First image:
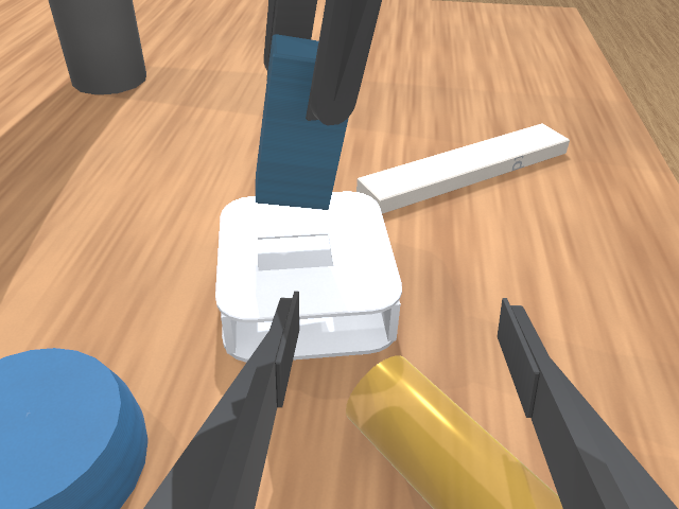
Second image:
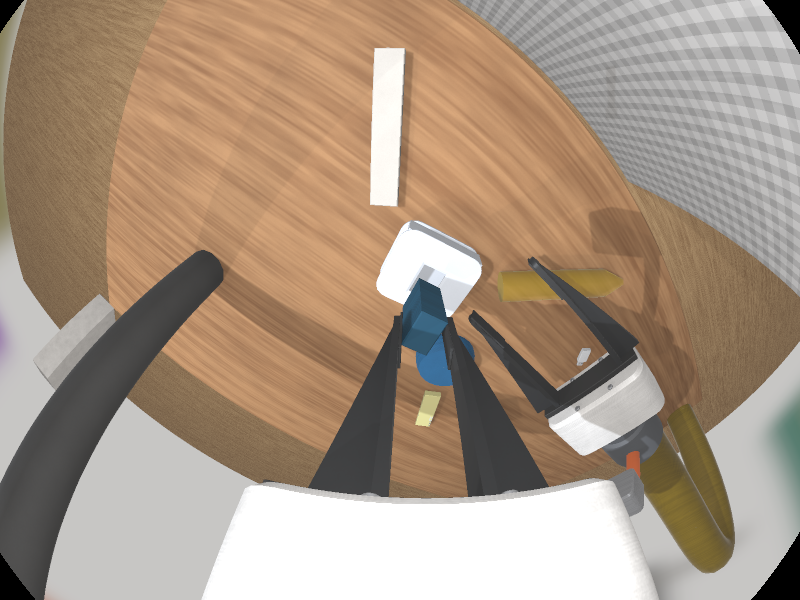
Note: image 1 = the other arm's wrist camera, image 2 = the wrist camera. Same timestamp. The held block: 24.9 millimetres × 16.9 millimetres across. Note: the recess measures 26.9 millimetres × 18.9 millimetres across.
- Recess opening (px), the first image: (294, 249)
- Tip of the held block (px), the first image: (290, 194)
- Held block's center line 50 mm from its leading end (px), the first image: (314, 54)
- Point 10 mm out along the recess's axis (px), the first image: (293, 228)
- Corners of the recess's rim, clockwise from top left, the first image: (257, 235), (328, 231), (333, 264), (257, 268)
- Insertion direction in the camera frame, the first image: [-0.02, 0.76, 0.65]
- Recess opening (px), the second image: (427, 283)
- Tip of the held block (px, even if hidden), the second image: (421, 296)
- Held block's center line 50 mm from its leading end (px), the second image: (424, 333)
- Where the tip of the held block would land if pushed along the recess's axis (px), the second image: (422, 281)
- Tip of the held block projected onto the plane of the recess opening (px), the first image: (293, 242)
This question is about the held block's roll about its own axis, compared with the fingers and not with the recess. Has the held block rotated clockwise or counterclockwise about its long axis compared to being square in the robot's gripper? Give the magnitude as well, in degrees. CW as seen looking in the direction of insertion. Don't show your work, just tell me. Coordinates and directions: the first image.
Clockwise, 25.8 degrees
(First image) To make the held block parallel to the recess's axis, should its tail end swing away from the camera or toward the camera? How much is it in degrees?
Toward, 1.0 degrees
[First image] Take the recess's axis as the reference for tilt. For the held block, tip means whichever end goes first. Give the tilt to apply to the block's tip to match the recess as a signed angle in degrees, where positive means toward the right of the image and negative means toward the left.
+10.2°
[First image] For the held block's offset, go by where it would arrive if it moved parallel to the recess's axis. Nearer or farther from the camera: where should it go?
nearer
